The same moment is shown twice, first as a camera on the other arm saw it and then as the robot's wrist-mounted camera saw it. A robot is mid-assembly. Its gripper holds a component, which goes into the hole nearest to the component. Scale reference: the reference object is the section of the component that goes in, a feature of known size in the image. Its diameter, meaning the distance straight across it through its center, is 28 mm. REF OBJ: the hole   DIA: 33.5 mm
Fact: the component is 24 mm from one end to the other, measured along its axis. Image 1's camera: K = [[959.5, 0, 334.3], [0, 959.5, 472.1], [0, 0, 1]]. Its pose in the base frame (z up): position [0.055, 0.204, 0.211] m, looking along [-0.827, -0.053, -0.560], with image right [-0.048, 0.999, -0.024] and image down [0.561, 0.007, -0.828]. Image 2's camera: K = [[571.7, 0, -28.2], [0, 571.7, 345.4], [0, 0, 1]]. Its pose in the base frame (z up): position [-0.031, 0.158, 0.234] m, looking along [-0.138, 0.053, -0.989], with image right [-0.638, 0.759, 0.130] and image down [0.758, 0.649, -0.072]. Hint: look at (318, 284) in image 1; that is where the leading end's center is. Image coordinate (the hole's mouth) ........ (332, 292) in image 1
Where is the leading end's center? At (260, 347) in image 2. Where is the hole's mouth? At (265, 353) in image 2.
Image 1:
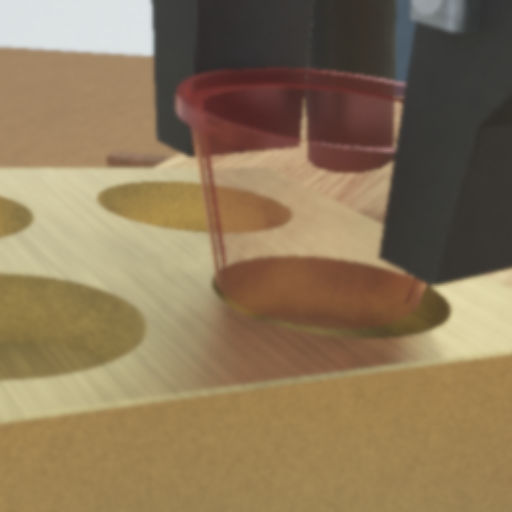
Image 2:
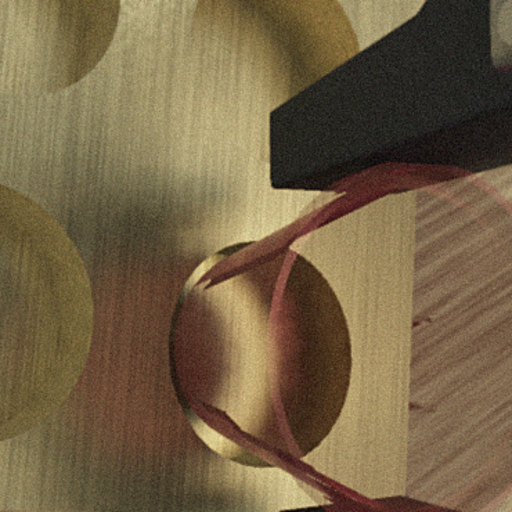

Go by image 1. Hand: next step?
Swing the component's rear end 4 degrees away from the viewer, pivoting on its leading end. Shift the component 2.0 mm to the right. Then guide it straight in.
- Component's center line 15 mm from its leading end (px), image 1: (330, 175)
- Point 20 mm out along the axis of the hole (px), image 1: (351, 143)
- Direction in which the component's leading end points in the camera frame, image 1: [-0.11, 0.83, 0.55]
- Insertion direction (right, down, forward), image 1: [-0.12, 0.87, 0.48]
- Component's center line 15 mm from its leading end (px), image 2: (352, 348)
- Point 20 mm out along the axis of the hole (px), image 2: (403, 346)
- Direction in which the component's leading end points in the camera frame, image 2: [-0.24, 0.00, 0.97]
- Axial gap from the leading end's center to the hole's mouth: 1.2 mm
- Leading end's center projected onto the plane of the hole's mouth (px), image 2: (253, 348)
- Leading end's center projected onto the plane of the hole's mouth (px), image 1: (317, 292)
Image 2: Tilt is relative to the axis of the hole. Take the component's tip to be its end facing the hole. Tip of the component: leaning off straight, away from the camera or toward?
Away
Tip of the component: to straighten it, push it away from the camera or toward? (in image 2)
Toward
